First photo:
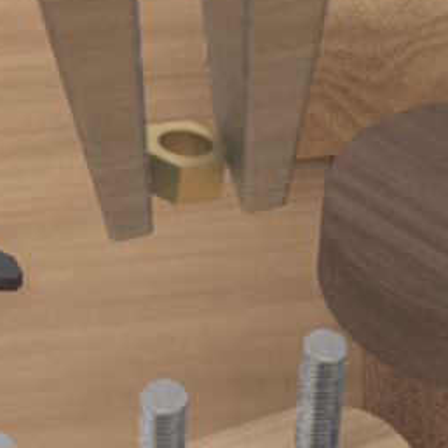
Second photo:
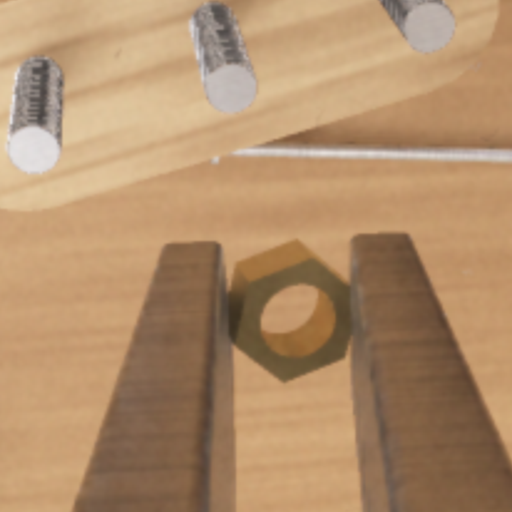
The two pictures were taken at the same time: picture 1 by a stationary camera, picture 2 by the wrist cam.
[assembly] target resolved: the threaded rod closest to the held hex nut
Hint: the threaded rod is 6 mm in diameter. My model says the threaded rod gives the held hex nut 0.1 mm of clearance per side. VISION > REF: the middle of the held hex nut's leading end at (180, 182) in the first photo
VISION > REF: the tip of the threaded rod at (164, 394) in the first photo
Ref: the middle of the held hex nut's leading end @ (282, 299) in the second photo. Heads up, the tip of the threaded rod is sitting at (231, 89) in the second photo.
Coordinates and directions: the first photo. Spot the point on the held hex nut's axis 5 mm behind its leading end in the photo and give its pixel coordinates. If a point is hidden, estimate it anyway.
(185, 143)
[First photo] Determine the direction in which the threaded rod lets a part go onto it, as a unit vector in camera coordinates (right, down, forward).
[-0.03, 0.83, 0.55]
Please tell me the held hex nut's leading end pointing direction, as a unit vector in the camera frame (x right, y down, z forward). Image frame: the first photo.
[-0.12, 0.92, 0.38]
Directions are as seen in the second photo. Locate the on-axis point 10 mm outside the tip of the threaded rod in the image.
(241, 125)
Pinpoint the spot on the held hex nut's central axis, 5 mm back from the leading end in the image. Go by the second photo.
(298, 320)
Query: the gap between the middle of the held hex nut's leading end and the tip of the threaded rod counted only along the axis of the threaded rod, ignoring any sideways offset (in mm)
37.7 mm
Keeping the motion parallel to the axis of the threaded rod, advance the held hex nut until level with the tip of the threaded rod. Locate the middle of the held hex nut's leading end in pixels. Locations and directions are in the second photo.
(234, 124)
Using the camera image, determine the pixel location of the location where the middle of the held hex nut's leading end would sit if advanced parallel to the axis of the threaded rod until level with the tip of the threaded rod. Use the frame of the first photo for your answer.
(171, 418)
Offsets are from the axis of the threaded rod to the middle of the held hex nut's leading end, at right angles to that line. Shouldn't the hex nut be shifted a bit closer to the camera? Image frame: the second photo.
Yes
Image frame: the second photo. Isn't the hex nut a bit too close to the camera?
No
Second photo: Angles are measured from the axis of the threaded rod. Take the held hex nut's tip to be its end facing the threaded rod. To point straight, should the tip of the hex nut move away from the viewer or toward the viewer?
toward
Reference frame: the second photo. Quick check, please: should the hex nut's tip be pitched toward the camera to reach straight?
Yes
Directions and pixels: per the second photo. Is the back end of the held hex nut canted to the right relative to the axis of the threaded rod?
yes
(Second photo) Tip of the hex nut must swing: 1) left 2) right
2
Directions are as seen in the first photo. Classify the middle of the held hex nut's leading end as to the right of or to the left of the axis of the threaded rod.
right
